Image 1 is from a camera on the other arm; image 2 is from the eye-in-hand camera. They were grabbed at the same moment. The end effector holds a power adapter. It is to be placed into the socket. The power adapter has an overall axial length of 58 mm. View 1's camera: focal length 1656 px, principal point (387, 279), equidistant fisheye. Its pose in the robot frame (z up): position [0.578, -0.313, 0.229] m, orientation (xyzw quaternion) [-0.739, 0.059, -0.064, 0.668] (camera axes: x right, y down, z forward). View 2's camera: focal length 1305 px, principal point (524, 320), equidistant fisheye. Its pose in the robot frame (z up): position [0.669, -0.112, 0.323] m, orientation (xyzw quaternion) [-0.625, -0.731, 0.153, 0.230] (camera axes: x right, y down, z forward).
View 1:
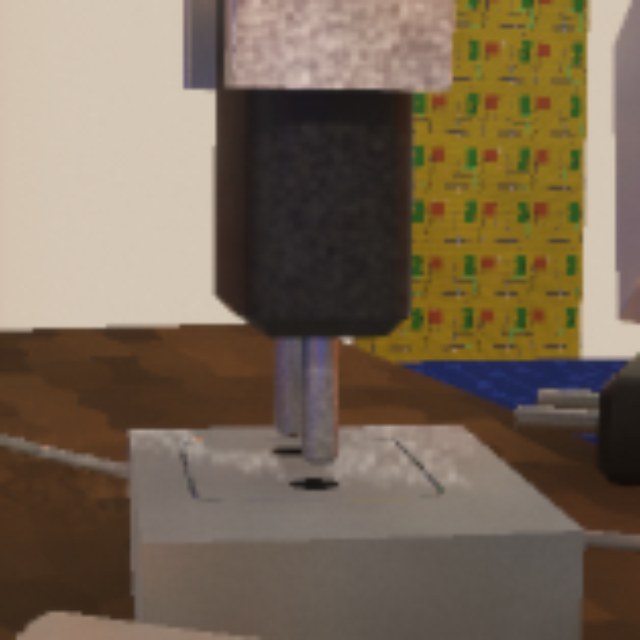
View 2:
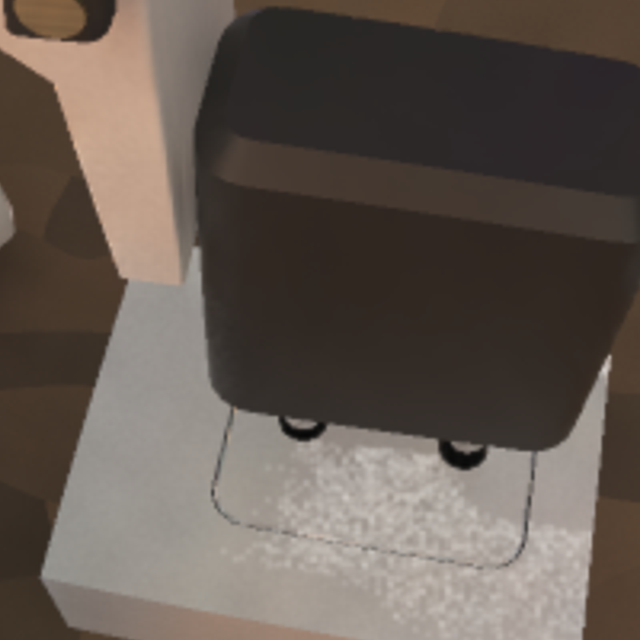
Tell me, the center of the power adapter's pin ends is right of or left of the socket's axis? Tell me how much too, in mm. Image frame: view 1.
0 mm
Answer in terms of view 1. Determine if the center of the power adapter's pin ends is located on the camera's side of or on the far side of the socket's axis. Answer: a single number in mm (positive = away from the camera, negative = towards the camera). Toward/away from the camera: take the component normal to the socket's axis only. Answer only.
0
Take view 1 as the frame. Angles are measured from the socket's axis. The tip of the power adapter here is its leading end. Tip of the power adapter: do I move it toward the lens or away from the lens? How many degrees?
Away from the lens, 1.6°
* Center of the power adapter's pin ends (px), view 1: (305, 447)
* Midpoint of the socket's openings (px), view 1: (303, 467)
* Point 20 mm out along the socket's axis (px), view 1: (305, 305)
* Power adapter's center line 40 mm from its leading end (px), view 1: (307, 119)
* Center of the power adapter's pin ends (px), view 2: (384, 425)
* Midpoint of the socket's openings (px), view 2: (383, 433)
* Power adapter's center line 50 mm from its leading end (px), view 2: (434, 160)
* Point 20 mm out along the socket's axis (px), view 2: (393, 348)
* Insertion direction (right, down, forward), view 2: [-0.14, 0.51, 0.85]
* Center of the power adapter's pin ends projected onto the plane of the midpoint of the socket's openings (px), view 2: (383, 434)
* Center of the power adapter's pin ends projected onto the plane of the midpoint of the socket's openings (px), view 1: (305, 466)
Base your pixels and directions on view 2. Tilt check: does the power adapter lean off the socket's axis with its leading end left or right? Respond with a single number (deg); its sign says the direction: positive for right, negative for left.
-1.6
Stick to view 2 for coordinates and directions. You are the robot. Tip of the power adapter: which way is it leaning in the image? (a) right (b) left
b
